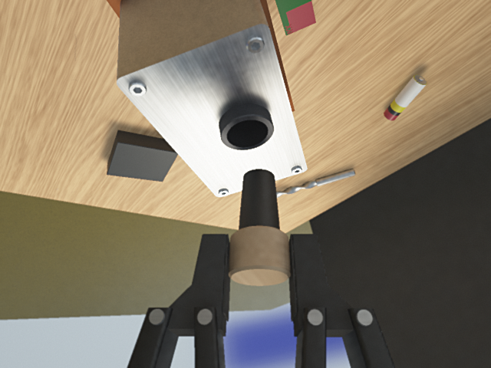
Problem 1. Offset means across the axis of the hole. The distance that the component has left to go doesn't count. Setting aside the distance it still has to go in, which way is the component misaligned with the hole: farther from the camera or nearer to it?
Farther
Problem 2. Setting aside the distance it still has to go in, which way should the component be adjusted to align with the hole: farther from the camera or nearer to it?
Nearer
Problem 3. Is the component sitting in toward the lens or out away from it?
out
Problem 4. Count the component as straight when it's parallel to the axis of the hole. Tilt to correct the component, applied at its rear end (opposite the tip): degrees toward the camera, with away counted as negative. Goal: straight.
-3°
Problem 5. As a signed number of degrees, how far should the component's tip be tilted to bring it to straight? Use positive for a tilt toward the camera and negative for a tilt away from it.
+3°
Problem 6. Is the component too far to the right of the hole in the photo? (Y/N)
Y
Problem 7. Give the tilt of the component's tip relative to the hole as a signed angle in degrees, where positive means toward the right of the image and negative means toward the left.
+10°
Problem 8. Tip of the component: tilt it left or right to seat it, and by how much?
Left by 10°
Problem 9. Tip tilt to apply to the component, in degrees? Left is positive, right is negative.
+10°
